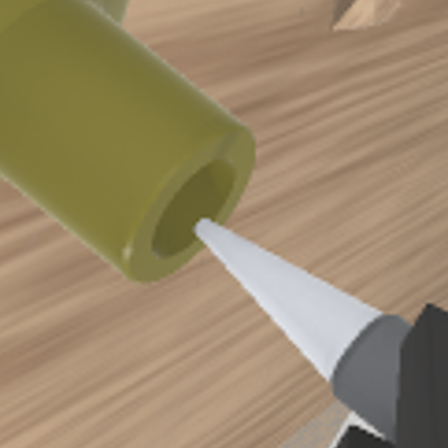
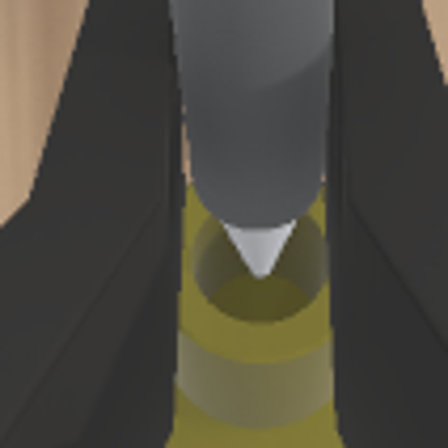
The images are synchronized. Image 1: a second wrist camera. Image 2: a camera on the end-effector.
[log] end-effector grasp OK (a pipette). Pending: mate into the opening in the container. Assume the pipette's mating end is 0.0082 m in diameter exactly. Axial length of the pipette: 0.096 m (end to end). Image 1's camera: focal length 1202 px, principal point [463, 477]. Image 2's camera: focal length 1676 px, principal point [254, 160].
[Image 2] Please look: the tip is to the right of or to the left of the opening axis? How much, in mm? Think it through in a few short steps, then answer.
Tip at [260, 267], opening at [260, 258]
Gap along the axis ≈ 1.9 mm
Pushed straight in, it lands at [260, 275]
Its miss has a component of 0.5 px to the right
Scale that way ≈ 11.85 px/mm
Offset = 0.5 / 11.85 = 0.0 mm
Final answer: 0.0 mm
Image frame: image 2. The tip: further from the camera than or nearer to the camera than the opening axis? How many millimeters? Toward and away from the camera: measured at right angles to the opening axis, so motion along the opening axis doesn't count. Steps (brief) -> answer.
Image 2: tip at [260, 267], opening at [260, 258]
Image 1: tip at [200, 224], opening at [194, 209]
Let g be the gap along the axis, d the offset away from image 2's camera, and s the offset to the right in image 2
s ≈ 0.0 mm
In image 2 it looks -0.8 mm out along the axis: 0.36 g + 0.93 d = -0.8
In image 1 it looks 1.3 mm out along the axis: 0.93 g + 0.31 d + 0.18 s = 1.3
Solving: g = 1.9 mm, d = -1.6 mm
Final answer: 1.6 mm nearer
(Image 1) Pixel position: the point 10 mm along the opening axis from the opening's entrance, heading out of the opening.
[275, 273]
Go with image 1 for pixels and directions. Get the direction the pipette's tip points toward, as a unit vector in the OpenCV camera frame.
[-0.78, -0.62, 0.08]
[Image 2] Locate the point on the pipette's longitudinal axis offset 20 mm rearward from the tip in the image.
[257, 169]
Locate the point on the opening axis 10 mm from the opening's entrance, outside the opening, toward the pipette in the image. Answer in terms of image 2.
[260, 212]
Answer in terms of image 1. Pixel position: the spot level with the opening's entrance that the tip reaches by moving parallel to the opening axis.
[185, 212]
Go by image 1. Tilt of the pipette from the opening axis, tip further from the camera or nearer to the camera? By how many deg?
1 degree further
